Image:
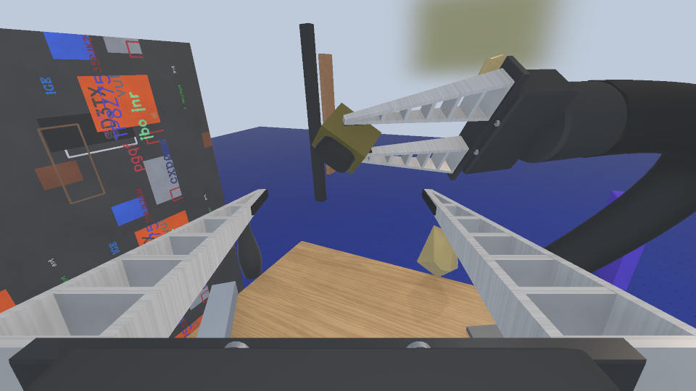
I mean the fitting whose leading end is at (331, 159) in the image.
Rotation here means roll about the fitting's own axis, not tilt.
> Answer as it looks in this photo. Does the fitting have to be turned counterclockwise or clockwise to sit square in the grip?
Counterclockwise
